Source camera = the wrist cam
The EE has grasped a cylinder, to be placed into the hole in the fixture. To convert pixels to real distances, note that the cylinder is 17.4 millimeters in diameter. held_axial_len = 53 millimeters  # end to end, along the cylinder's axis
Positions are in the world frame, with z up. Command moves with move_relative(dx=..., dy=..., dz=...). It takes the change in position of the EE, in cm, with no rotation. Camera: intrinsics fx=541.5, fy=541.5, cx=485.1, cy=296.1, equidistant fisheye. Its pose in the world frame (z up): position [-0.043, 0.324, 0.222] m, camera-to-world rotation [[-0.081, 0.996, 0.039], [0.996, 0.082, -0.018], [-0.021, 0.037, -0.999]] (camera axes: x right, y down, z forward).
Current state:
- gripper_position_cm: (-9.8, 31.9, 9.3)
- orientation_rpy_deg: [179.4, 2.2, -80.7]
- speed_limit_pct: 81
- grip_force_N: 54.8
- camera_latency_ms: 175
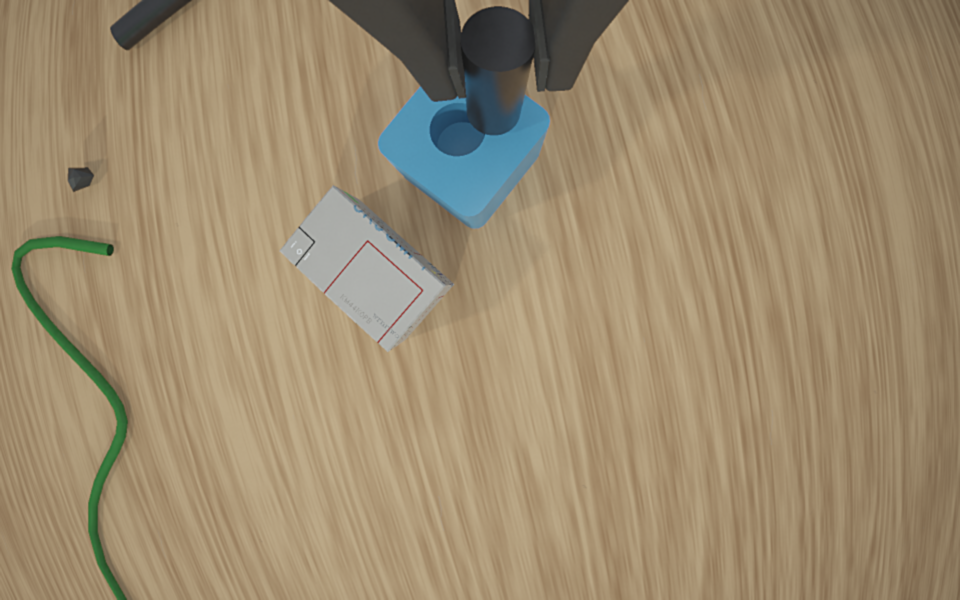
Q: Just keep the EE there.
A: move_relative(dx=0.0, dy=0.0, dz=0.0)
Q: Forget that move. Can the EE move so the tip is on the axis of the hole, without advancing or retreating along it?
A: move_relative(dx=0.6, dy=-1.1, dz=0.0)
